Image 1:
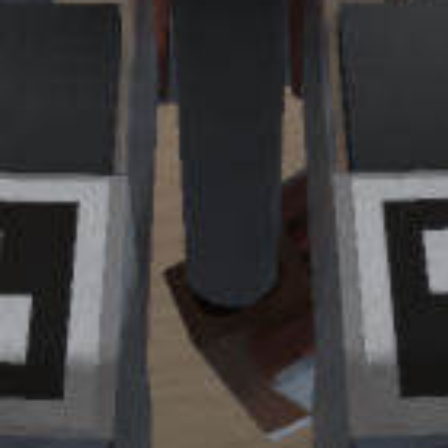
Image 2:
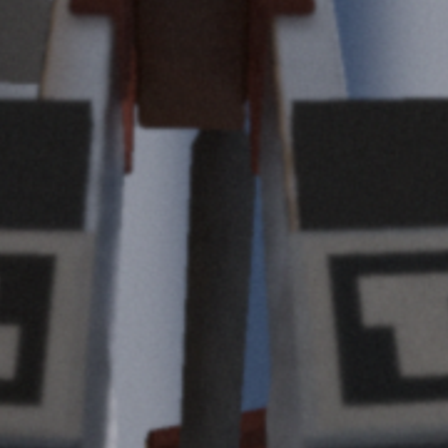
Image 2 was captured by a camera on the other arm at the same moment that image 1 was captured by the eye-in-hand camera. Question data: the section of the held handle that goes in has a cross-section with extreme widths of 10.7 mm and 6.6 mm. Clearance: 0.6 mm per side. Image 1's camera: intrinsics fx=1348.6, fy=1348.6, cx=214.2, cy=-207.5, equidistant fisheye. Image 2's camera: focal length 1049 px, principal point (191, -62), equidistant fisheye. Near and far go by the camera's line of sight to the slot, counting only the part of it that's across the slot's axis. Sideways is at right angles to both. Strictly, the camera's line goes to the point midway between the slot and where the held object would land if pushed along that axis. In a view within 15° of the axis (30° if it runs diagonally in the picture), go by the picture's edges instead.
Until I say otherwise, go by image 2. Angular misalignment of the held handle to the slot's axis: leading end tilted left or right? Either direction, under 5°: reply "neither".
neither

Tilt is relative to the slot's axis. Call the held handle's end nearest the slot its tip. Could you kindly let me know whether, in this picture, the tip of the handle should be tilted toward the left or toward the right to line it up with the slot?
The tip should be tilted toward the left.

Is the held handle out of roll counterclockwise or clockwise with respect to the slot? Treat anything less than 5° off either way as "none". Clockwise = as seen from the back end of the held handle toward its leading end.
Clockwise

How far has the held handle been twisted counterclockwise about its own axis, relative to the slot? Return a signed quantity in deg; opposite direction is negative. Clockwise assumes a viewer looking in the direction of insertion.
-26

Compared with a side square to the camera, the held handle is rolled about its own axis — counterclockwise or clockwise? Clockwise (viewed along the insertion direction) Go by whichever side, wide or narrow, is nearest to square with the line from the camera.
Clockwise

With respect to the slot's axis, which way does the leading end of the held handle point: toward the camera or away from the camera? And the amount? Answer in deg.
Away, 17°

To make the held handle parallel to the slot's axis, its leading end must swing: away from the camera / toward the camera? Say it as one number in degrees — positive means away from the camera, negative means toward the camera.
-17
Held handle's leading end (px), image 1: (231, 291)
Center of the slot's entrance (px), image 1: (237, 281)
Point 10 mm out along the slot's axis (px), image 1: (216, 248)
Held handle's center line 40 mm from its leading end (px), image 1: (230, 72)
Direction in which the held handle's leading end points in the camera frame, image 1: [0.01, 0.80, 0.60]
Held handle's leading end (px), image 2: (225, 123)
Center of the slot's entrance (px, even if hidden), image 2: (191, 87)
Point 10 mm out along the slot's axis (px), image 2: (191, 151)
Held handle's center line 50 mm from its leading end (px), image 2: (208, 443)
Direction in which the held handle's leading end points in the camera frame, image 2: [0.03, -0.98, -0.19]
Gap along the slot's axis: 6 mm
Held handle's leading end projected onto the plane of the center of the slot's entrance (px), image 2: (225, 83)
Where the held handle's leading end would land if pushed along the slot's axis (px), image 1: (244, 310)
